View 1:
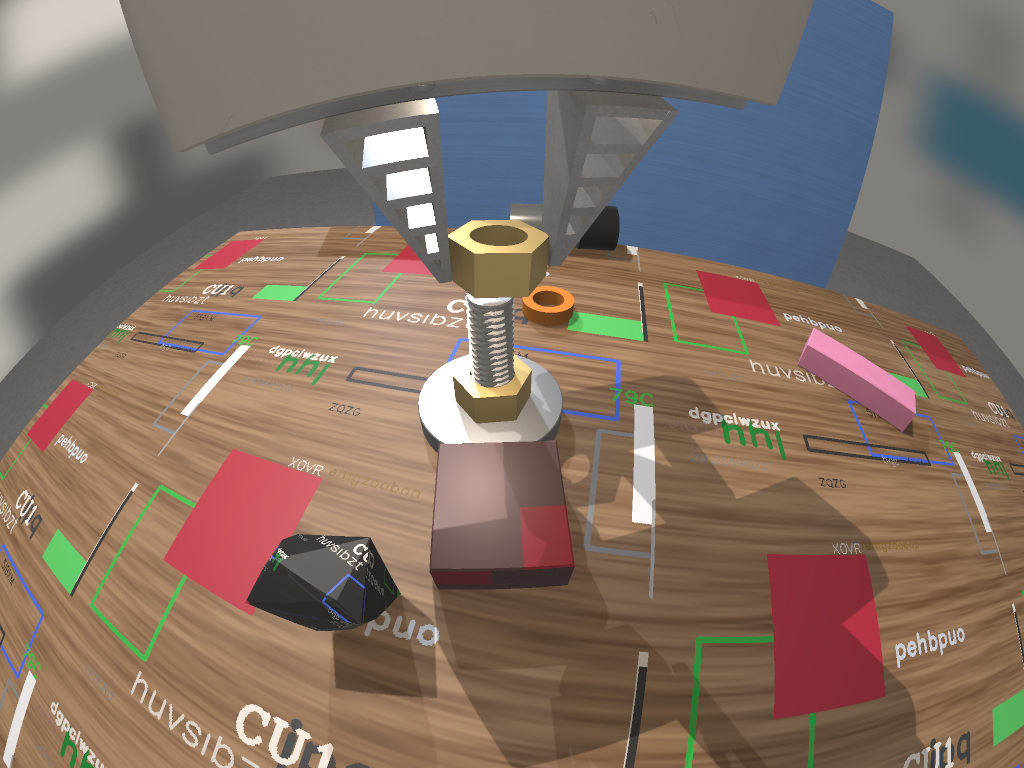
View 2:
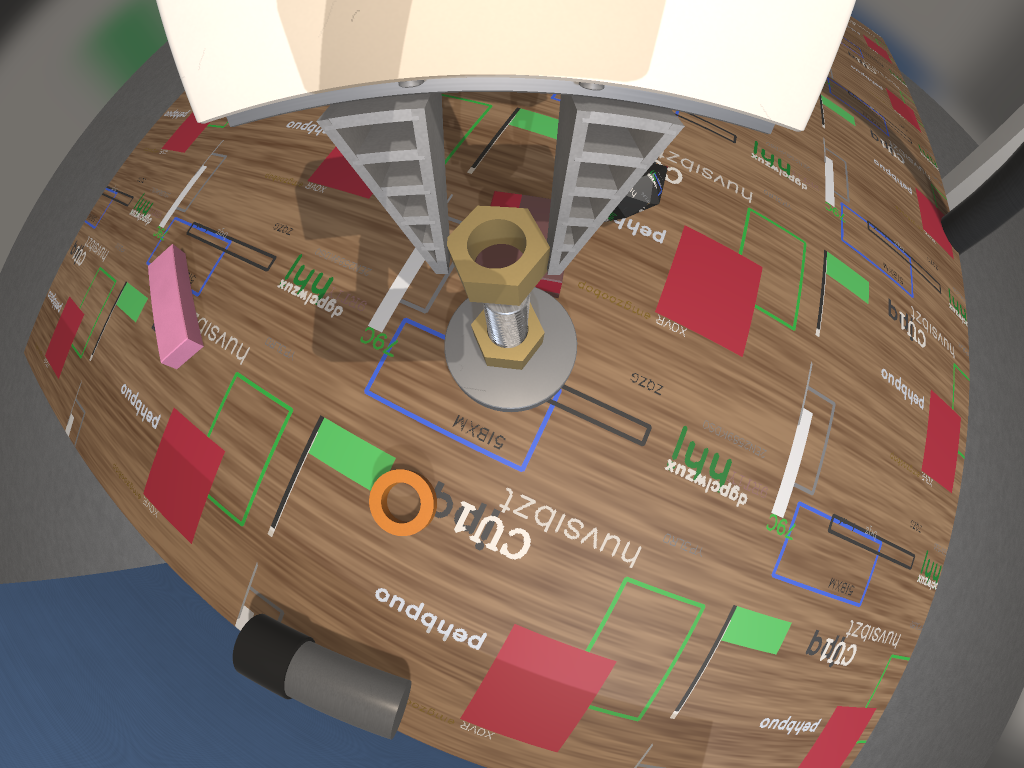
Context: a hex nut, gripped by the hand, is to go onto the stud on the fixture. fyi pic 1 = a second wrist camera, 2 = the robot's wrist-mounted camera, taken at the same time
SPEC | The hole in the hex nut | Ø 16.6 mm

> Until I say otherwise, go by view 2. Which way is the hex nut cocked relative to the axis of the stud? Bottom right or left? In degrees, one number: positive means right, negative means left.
2
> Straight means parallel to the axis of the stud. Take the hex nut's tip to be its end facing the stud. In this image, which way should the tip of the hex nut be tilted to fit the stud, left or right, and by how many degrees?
Left, 2 degrees
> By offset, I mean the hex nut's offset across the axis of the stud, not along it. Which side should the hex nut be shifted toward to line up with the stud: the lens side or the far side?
the lens side
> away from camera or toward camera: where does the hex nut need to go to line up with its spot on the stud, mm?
toward camera, 4.9 mm
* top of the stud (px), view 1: (490, 294)
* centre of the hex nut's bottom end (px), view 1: (497, 276)
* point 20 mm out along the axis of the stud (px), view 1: (488, 236)
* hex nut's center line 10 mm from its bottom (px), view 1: (498, 246)
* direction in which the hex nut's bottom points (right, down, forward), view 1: [-0.05, 0.74, 0.67]
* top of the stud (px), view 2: (505, 292)
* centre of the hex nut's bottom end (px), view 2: (500, 266)
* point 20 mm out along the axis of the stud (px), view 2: (504, 261)
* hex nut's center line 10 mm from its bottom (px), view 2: (497, 249)
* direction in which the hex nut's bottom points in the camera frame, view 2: [0.05, 0.22, 0.97]
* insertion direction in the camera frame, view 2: [0.01, 0.22, 0.98]
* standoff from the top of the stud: 8.6 mm
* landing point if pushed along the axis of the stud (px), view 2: (501, 279)
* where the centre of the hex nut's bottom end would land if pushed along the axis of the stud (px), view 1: (497, 301)
